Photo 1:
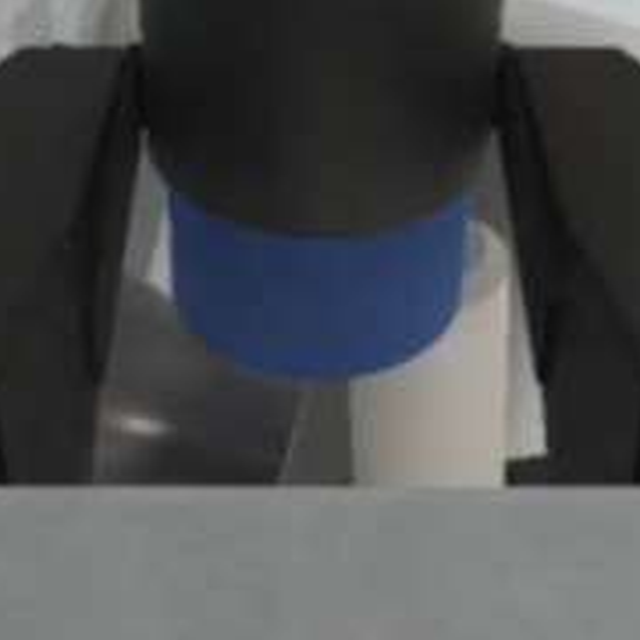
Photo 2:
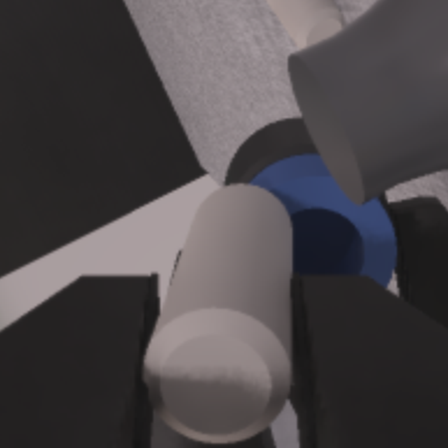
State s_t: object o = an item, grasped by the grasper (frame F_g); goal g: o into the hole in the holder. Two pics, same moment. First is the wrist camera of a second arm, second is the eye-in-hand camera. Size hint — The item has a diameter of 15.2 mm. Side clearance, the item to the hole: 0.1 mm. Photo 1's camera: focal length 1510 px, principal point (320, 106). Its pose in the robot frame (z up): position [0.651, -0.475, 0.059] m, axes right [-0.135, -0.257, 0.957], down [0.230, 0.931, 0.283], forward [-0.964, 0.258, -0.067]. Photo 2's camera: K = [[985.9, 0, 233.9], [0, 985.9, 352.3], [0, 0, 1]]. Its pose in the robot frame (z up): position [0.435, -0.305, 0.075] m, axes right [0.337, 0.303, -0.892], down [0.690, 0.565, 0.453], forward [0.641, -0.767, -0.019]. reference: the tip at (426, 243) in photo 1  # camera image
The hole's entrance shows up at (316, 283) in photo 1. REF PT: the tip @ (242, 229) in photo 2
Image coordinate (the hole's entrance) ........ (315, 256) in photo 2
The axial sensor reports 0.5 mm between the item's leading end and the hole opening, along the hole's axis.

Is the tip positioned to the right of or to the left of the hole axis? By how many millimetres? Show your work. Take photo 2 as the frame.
Tip at (242, 229), hole at (315, 256)
Gap along the axis ≈ 0.5 mm
Pushed straight in, it lands at (242, 228)
Its miss has a component of 67.1 px left
Scale that way ≈ 6.51 px/mm
Offset = 67.1 / 6.51 = 10.3 mm
So: 10.3 mm left

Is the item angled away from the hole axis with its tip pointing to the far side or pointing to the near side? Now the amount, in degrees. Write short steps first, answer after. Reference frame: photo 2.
Tip at (242, 229)
50 mm back along its center line: (219, 362)
If it were straight, that would be at (250, 367)
The difference has a component of 9.9 px to the near side
At about 8.59 px/mm, that's 9.9 / 8.59 = 1.2 mm
Its back end leans asin(1.2 / 50) = 1° that way, so its tip points to the far side
So: 1° to the far side

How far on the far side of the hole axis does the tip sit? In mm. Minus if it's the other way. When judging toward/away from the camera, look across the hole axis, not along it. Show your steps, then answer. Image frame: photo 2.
Photo 2: tip at (242, 229), hole at (315, 256)
Photo 1: tip at (426, 243), hole at (316, 283)
Let g be the gap along the axis, d the offset away from photo 2's camera, and s the offset to the right in photo 2
s ≈ -10.3 mm
In photo 2 it looks -6.8 mm out along the axis: 0.33 g + 0.94 d + 0.1 s = -6.8
In photo 1 it looks -3.8 mm out along the axis: 0.79 g + 0.61 d + 0.03 s = -3.8
Solving: g = 0.4 mm, d = -6.3 mm
So: -6.3

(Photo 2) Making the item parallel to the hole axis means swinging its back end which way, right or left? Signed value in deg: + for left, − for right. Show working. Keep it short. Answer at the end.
Tip at (242, 229)
50 mm back along its center line: (219, 362)
If it were straight, that would be at (250, 367)
The difference has a component of 29.4 px left
At about 9.4 px/mm, that's 29.4 / 9.4 = 3.1 mm
Its back end leans asin(3.1 / 50) = 4° that way, so its tip points right
So: -4
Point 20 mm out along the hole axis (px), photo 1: (313, 451)
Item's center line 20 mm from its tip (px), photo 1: (427, 403)
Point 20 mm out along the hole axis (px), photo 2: (327, 302)
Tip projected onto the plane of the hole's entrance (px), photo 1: (426, 238)

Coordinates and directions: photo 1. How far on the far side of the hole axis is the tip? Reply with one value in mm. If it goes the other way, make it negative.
7.3

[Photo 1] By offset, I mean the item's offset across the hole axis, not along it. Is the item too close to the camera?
No.
